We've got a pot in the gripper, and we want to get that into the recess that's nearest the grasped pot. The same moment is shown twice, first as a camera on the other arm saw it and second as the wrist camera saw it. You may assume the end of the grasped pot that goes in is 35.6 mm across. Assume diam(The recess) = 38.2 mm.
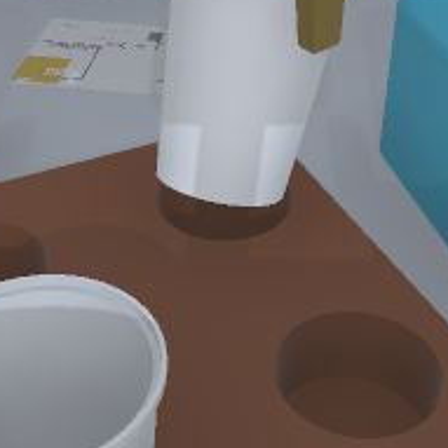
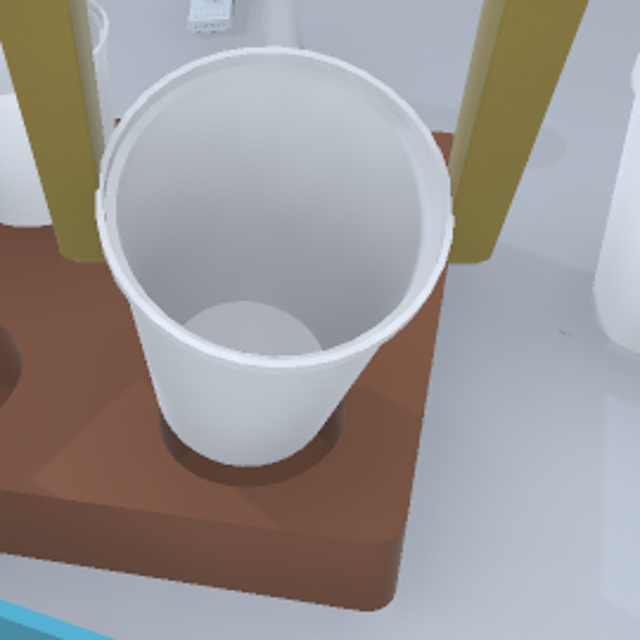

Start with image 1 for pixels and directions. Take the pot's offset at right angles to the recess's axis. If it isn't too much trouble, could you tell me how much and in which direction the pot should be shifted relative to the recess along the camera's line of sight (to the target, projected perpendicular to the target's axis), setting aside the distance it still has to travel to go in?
2.0 mm away from the camera
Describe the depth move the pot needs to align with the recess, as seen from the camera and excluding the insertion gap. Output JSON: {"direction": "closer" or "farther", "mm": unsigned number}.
{"direction": "farther", "mm": 2.0}
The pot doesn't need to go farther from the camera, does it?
Yes, it does.
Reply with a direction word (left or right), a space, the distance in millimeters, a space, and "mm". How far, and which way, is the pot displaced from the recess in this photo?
left 1.2 mm
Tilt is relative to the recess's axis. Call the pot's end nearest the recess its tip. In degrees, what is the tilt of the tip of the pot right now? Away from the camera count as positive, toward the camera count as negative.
-18.9°
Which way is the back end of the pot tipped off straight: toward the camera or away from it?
The back end is tipped away from the camera.
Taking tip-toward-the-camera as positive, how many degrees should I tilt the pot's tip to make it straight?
-18.9 degrees
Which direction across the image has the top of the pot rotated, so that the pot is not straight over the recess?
Right
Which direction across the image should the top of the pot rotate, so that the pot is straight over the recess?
Left
